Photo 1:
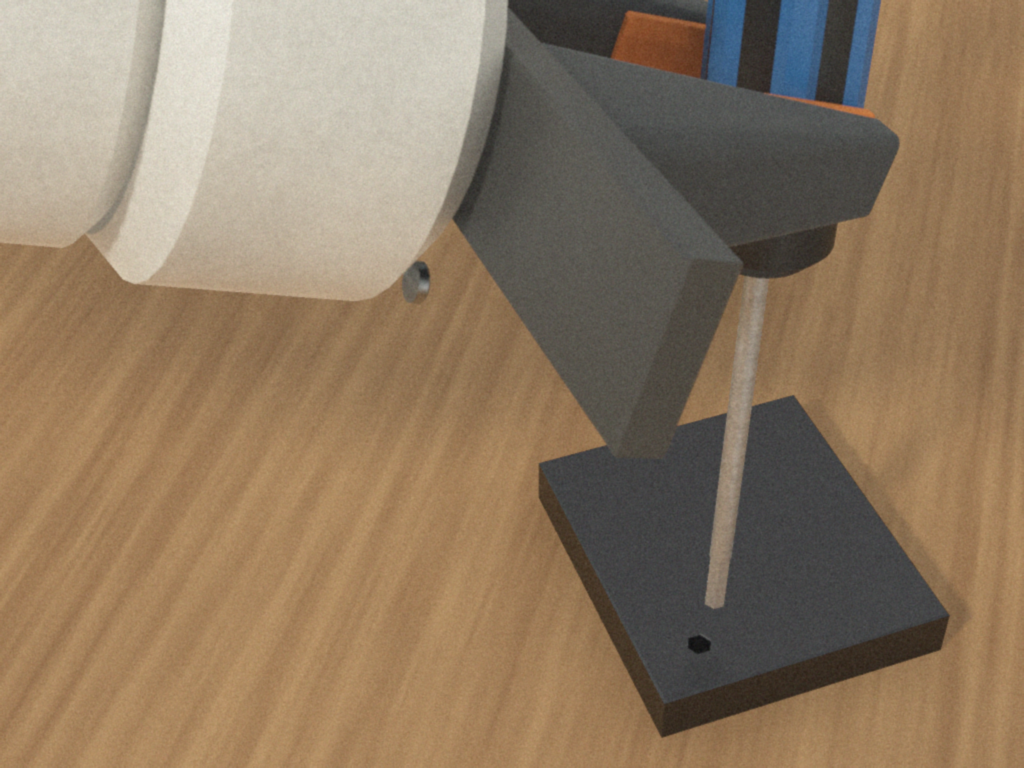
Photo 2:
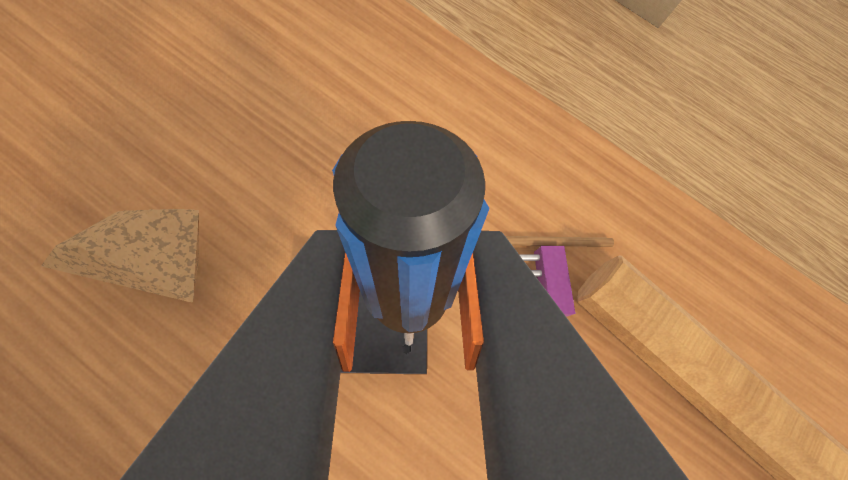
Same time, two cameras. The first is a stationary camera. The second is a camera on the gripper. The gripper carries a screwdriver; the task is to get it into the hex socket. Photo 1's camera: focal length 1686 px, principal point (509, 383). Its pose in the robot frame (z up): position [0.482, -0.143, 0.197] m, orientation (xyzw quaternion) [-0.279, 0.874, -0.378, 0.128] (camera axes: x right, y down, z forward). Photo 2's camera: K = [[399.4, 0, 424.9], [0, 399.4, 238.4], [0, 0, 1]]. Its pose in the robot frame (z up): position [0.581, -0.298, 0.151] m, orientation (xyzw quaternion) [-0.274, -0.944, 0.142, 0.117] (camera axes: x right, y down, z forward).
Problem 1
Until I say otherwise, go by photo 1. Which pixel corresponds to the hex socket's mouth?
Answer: (698, 643)

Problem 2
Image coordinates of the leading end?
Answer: (714, 602)

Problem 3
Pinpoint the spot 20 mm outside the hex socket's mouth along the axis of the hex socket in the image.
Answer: (707, 563)

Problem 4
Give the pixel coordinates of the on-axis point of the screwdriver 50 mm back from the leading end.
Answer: (748, 344)

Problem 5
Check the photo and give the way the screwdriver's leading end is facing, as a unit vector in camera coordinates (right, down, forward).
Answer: [-0.02, 0.81, 0.58]

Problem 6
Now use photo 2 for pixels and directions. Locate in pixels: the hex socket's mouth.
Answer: (406, 348)

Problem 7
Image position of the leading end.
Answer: (408, 341)

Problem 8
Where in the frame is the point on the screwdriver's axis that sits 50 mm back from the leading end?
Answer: (409, 311)

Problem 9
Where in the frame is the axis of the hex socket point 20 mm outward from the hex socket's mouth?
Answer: (412, 344)

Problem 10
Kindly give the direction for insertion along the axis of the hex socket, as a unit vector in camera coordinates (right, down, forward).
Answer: [-0.14, 0.33, 0.93]

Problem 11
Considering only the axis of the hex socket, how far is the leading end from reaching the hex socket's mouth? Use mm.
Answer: 9.4 mm

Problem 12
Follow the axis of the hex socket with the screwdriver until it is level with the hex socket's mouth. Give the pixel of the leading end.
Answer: (406, 343)

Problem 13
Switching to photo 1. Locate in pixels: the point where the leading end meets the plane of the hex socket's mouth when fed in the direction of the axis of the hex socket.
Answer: (710, 639)

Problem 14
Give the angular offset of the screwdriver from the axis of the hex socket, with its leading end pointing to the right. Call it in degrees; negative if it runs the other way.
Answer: -0.9

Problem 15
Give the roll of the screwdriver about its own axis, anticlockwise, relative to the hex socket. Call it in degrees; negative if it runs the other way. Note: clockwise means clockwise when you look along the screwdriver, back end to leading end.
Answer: 0.9

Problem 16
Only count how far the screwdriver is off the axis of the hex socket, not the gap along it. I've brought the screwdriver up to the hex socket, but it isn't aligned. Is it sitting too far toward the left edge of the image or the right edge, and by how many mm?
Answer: The right edge, 1.8 mm

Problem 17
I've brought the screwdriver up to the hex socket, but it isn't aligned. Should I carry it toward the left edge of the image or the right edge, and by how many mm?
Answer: The left edge, 1.8 mm

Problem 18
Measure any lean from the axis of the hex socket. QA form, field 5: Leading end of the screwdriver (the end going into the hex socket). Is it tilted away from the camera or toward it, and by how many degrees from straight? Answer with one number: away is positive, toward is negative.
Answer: -7.5°

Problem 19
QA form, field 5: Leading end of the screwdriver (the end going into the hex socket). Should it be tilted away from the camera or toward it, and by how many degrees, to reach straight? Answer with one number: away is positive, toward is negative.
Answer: 7.5°

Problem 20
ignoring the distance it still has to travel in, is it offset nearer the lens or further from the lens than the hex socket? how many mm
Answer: further from the lens, 1.2 mm
